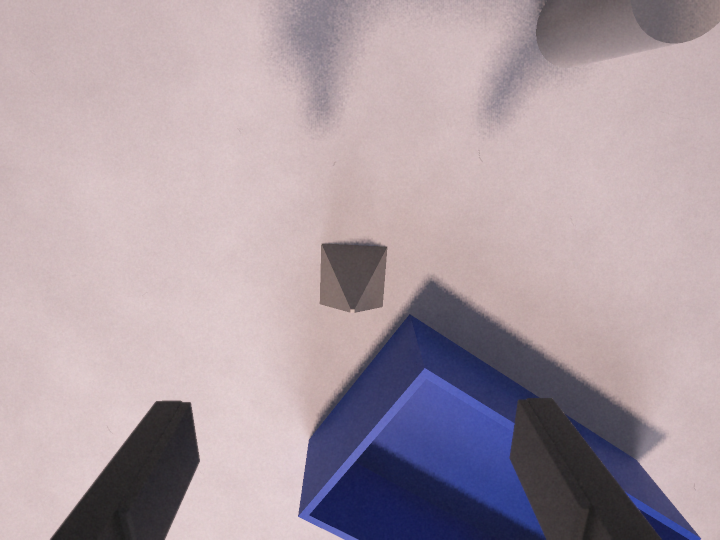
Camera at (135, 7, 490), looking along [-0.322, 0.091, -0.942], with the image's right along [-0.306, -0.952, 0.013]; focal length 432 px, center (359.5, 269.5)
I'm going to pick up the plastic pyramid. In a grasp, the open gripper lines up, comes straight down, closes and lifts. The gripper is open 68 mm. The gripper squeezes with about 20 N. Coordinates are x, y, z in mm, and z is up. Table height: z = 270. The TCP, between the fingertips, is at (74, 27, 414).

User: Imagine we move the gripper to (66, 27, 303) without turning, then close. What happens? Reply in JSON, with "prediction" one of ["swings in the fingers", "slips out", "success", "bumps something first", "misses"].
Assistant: {"prediction": "success"}
